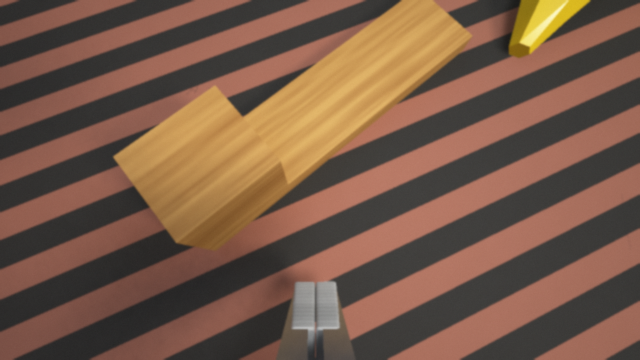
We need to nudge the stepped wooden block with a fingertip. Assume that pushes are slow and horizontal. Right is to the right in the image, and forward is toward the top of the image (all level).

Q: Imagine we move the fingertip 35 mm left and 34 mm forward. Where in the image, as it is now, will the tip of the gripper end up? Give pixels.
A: [217, 196]

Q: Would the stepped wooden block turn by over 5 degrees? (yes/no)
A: yes

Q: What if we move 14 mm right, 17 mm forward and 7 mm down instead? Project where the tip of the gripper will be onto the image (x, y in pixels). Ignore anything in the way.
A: [353, 245]
